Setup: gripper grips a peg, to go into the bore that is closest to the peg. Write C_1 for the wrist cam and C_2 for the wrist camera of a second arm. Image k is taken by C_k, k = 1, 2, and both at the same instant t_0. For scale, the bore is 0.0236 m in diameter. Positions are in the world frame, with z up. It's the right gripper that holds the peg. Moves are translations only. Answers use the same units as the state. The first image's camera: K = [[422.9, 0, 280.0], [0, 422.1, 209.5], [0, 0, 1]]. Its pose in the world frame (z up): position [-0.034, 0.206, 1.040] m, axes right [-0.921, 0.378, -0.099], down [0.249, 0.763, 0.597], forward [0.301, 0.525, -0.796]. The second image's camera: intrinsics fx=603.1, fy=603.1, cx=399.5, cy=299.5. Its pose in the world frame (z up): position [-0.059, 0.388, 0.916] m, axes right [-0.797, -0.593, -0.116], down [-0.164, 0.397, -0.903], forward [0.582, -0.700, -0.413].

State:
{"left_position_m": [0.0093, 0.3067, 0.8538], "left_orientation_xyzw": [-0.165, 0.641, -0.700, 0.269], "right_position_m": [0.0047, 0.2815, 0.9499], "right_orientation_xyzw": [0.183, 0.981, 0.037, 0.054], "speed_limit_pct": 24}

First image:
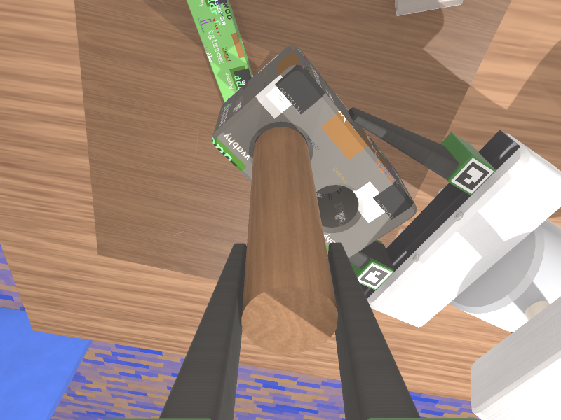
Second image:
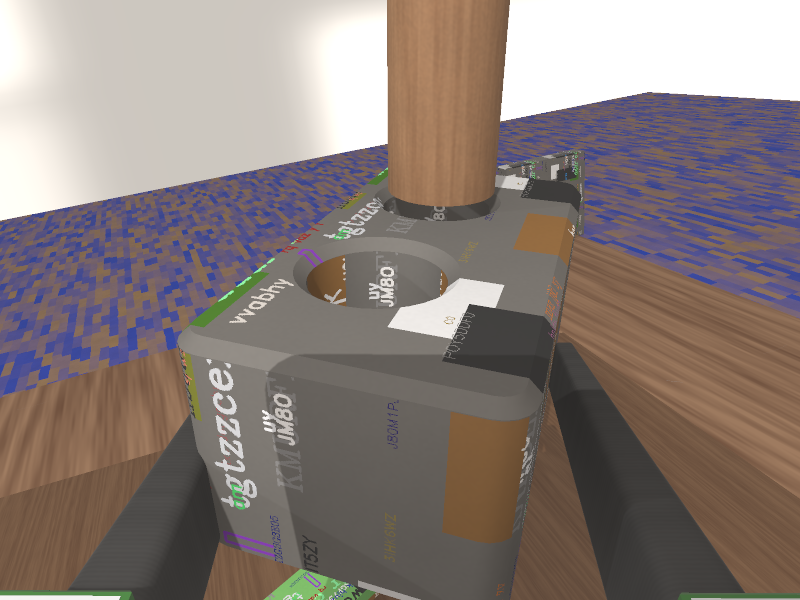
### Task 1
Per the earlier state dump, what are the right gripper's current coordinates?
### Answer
[0.0047, 0.2815, 0.9499]
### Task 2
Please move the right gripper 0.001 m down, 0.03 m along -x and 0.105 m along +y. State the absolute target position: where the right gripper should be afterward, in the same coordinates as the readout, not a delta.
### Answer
[-0.0253, 0.3865, 0.9489]
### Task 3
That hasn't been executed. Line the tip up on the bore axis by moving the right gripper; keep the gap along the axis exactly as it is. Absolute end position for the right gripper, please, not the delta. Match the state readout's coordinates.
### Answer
[0.0050, 0.2824, 0.9500]
